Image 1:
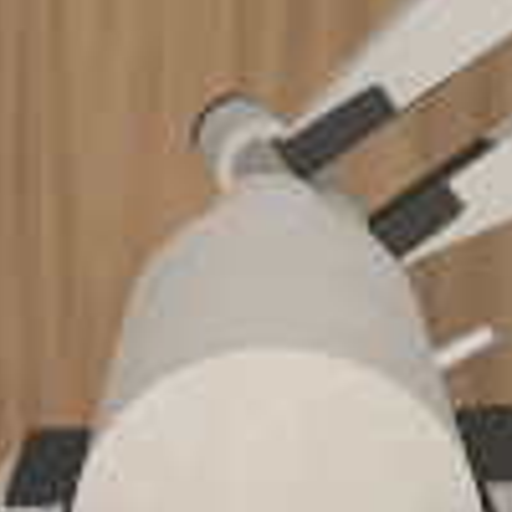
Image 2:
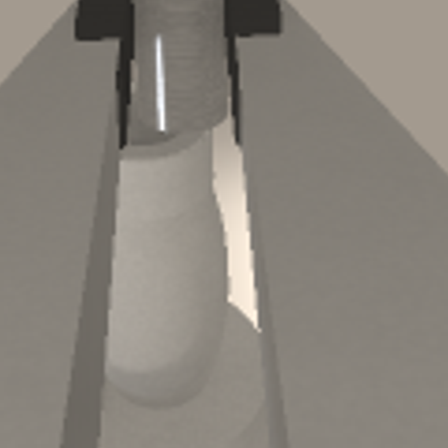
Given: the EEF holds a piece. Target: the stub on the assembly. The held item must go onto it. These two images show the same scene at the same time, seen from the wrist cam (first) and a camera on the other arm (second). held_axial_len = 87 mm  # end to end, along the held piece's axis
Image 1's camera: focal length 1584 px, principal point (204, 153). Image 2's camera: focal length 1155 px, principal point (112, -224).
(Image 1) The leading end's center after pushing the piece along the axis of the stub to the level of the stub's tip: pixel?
(265, 232)

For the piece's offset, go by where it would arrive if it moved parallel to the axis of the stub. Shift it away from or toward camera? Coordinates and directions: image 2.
Toward

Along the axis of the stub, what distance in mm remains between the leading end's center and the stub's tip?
4.1 mm

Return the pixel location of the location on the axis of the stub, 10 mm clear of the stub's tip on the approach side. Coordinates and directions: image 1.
(341, 249)

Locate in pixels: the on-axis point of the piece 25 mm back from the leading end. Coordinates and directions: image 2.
(153, 270)

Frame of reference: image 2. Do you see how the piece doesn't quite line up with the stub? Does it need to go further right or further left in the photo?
It needs to go further right.

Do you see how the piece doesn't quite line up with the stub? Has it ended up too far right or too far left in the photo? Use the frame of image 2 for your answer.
It's ended up too far left.

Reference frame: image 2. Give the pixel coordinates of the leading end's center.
(145, 117)

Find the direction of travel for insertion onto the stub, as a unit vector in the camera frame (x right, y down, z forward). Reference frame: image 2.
[-0.05, -0.98, -0.19]

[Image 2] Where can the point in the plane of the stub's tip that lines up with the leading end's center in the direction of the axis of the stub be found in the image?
(143, 87)

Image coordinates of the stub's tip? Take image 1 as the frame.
(327, 235)

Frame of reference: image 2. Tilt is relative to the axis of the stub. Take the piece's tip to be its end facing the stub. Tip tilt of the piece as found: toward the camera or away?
As found, the tip is tilted 9° toward the camera.

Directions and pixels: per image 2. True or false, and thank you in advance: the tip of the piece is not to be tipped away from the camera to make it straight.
False

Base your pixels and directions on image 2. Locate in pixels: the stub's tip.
(183, 110)

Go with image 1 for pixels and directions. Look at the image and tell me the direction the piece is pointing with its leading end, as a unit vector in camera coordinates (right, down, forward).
[0.03, -0.21, 0.98]

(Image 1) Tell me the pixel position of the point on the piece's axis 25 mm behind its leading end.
(271, 297)

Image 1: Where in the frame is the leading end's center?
(269, 238)
